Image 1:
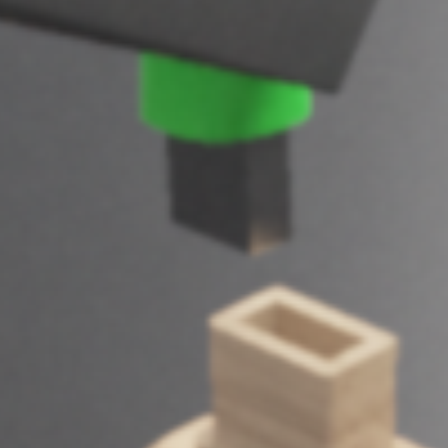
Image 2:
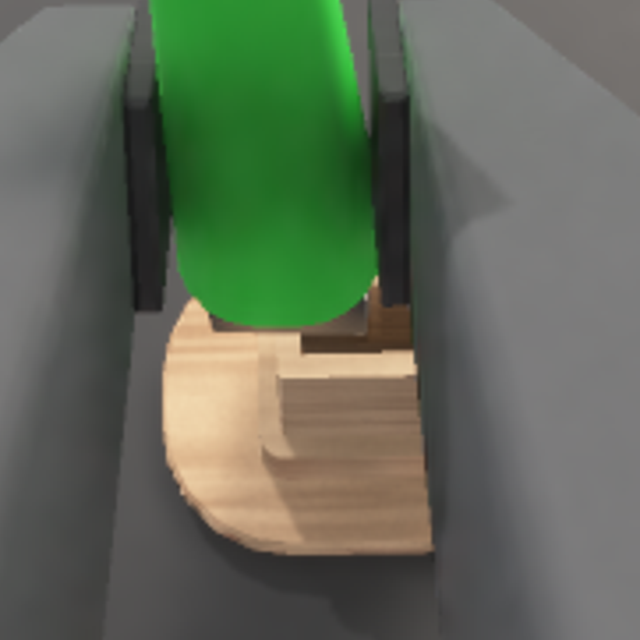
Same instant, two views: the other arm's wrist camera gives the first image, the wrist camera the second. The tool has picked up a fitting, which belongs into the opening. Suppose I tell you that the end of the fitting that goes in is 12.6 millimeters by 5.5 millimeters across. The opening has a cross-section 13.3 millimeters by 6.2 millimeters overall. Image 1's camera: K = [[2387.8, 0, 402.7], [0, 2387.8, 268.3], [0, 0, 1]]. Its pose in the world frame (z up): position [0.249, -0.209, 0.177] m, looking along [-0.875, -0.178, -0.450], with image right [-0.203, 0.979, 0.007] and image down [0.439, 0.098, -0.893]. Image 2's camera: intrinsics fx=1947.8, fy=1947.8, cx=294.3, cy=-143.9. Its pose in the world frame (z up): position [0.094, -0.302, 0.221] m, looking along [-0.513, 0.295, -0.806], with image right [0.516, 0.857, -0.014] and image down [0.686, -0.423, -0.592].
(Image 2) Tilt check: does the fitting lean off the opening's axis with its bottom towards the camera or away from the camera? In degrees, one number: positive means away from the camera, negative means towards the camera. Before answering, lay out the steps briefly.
If it were straight, the fitting would be seen about 23° from end-on
It's seen about 25° from end-on
Its top leans 25 - 23 = 2° away from the camera, so its bottom points towards the camera
=> -2
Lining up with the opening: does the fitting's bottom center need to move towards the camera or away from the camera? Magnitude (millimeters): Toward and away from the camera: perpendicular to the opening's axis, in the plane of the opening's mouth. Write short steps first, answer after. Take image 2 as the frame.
Image 2: bottom at (292, 303), opening at (376, 318)
Image 1: bottom at (231, 231), opening at (301, 330)
Let g be the gap along the axis, d the offset away from image 2's camera, and s the offset to the right in image 2
s ≈ -7.1 mm
In image 2 it looks 0.8 mm out along the axis: 0.39 g + 0.92 d + 0.05 s = 0.8
In image 1 it looks 10.2 mm out along the axis: 0.88 g + 0.33 d - 0.34 s = 10.2
Solving: g = 10.0 mm, d = -3.0 mm
=> Away, 3.0 mm
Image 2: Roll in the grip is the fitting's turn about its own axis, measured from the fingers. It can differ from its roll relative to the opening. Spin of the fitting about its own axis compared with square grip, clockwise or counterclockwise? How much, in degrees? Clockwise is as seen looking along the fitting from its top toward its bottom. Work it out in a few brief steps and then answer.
Across its bottom, its midline runs from (219, 302) to (365, 304)
Square in the fingers, that would run from (219, 306) to (365, 300)
So it's rolled about 4° clockwise
=> Clockwise, 4 degrees
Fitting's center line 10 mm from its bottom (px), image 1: (226, 140)
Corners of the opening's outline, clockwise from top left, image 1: (235, 320), (276, 299), (369, 340), (328, 362)
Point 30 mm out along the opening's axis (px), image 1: (298, 58)
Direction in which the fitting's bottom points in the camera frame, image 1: [0.02, 0.91, 0.40]
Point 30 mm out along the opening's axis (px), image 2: (384, 156)
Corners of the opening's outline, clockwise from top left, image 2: (299, 286), (451, 283), (455, 350), (301, 354)
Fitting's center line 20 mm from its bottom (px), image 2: (273, 187)
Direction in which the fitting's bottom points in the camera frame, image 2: [0.07, 0.61, 0.79]
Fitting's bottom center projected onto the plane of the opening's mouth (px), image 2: (293, 350)
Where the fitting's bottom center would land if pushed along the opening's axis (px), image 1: (233, 317)
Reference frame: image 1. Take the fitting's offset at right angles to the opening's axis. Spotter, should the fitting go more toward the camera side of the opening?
Yes
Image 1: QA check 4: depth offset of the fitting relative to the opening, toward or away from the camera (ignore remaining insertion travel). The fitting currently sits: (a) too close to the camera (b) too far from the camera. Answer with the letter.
b
